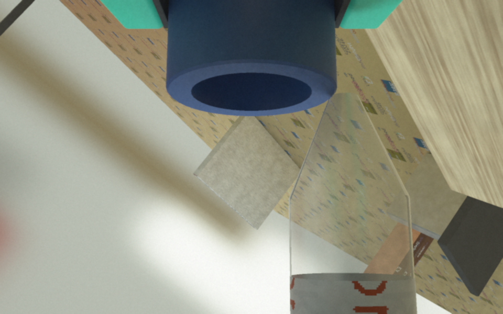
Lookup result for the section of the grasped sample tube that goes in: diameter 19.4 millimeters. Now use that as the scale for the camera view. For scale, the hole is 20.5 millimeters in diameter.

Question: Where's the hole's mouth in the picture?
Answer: (251, 94)
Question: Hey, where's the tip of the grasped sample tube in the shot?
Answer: (343, 97)
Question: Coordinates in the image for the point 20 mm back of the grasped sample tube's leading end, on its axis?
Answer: (348, 214)
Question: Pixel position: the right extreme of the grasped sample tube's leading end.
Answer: (358, 96)
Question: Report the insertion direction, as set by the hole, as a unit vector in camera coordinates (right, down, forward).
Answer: [0.00, -0.98, 0.18]
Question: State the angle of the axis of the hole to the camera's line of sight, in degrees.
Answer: 72
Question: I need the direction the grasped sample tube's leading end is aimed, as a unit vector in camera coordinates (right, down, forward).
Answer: [0.00, -0.98, 0.18]
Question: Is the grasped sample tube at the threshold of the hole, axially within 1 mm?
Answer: Yes
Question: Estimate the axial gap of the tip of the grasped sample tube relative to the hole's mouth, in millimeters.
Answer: 0.4
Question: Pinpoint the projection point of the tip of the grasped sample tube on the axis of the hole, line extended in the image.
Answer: (251, 96)
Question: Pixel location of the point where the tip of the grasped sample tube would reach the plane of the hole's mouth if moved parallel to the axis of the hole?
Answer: (343, 94)
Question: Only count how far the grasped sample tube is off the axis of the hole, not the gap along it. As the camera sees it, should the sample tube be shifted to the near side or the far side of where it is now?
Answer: the near side
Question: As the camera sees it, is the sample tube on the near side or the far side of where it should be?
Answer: the far side
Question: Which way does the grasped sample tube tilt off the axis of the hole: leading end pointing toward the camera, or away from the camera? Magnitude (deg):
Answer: 0°
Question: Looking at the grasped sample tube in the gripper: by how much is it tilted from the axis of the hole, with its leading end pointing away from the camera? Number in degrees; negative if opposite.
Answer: 0
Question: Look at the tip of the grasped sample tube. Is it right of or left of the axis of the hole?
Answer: Right
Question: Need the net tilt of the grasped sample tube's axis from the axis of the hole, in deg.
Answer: 0
